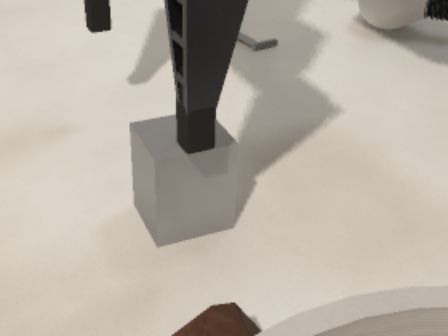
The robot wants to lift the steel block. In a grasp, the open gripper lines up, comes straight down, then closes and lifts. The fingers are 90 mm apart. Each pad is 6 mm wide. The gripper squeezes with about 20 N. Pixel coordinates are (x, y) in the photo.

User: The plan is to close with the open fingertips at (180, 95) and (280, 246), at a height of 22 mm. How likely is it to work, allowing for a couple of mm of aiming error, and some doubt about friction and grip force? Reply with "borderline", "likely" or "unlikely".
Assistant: likely
